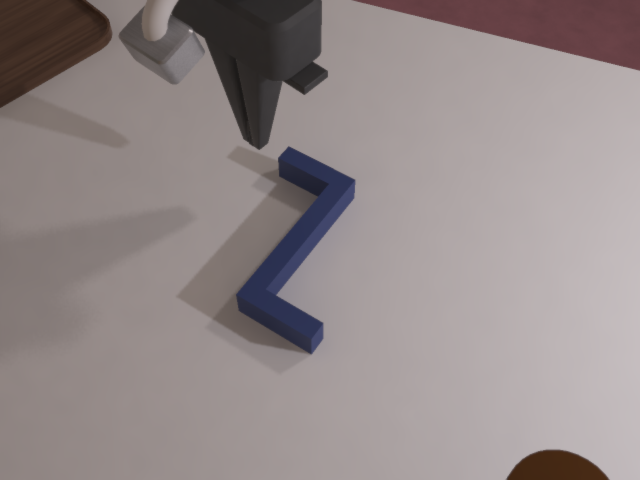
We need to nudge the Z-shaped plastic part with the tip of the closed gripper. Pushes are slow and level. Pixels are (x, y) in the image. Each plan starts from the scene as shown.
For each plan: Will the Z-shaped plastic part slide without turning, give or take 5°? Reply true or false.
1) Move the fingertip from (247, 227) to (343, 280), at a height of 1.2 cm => false
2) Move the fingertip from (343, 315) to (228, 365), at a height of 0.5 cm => false
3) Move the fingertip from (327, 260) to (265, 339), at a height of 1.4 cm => false
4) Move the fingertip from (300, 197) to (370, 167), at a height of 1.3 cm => false
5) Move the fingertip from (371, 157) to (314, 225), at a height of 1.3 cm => true
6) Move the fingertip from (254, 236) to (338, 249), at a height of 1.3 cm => false
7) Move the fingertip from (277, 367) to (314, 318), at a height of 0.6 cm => false
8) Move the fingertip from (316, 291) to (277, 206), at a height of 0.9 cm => false
